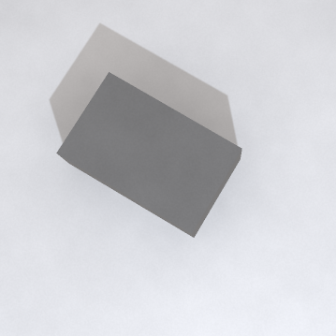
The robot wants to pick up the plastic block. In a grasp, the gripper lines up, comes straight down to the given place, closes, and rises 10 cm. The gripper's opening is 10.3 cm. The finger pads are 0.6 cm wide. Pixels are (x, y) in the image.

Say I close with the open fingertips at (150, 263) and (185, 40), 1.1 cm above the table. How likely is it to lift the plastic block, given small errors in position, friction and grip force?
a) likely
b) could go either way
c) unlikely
a
